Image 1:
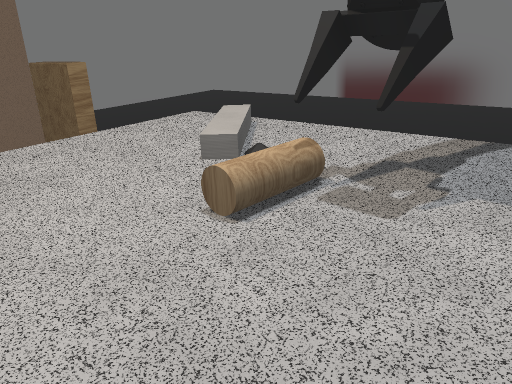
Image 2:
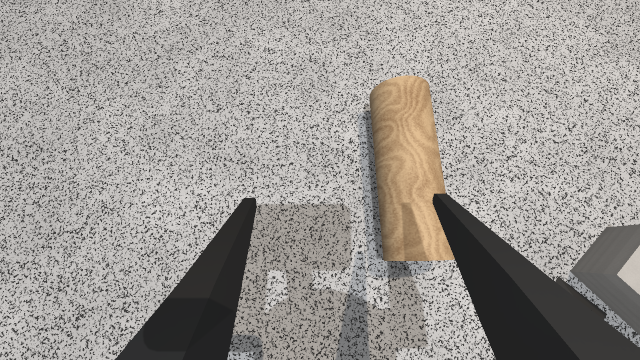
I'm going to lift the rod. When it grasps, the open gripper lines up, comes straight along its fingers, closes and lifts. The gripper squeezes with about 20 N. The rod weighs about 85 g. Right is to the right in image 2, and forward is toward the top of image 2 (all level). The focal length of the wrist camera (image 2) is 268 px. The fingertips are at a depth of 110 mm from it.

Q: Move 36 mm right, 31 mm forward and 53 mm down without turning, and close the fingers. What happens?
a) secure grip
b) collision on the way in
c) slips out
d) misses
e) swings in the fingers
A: a

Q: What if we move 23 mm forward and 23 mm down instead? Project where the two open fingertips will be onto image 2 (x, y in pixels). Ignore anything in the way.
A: [269, 166] and [410, 162]

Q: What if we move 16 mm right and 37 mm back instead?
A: [292, 298] and [487, 293]
